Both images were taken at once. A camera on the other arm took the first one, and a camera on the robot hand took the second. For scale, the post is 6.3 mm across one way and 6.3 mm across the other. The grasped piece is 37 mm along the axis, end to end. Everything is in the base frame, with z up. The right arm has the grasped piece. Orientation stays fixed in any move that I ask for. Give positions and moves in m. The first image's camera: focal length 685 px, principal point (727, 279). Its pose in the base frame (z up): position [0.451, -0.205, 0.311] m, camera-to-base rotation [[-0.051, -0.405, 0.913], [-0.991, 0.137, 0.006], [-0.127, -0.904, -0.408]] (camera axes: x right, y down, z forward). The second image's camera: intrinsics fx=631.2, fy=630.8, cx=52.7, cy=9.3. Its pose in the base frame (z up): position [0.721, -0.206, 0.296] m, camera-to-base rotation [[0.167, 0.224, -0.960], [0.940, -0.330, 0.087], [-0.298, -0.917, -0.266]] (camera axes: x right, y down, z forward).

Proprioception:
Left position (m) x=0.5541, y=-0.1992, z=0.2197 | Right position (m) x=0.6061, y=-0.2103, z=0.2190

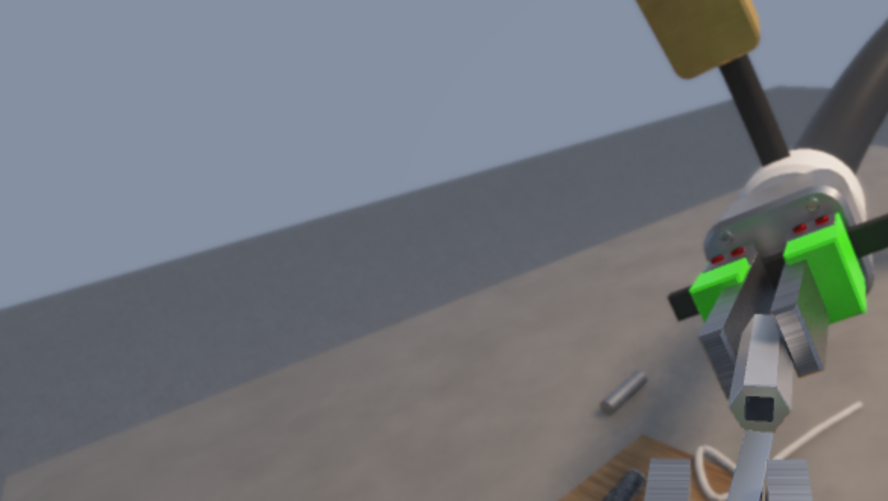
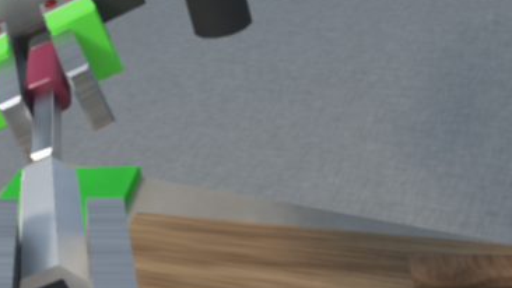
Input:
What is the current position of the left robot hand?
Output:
x=0.5541, y=-0.1992, z=0.2197
